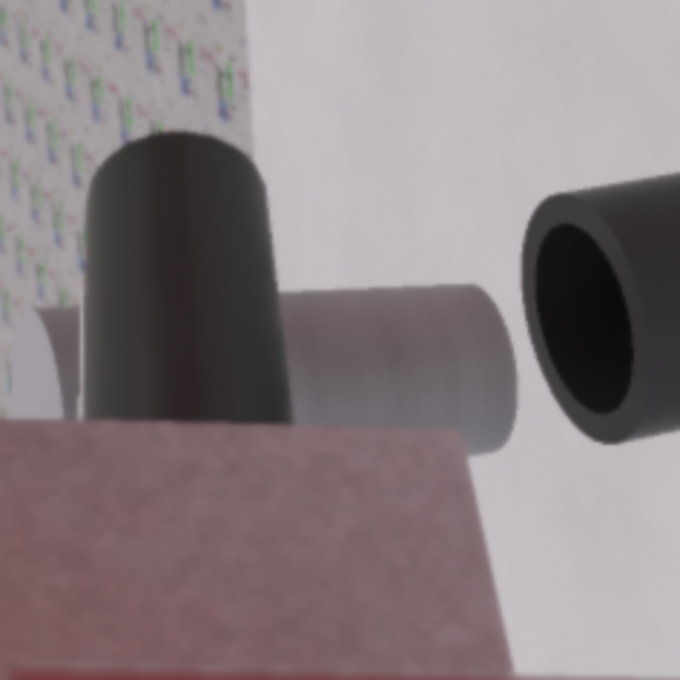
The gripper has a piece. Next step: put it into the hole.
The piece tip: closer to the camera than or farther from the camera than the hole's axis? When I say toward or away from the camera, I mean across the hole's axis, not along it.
farther
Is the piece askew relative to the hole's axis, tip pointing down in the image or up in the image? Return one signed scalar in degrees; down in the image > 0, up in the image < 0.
+4
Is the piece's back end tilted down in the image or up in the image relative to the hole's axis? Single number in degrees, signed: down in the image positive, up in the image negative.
-4
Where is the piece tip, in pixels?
(478, 367)
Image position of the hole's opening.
(582, 317)
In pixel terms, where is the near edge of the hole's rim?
(627, 308)
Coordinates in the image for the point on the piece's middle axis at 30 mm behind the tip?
(50, 414)
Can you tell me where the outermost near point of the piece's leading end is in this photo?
(515, 360)
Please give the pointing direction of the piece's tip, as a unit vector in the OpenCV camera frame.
[0.95, -0.03, 0.30]
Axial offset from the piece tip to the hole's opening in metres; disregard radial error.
0.0078 m
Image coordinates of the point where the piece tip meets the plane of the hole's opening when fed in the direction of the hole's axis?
(580, 347)
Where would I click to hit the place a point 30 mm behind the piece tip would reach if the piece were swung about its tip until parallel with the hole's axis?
(53, 452)
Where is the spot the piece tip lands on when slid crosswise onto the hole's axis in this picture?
(479, 338)
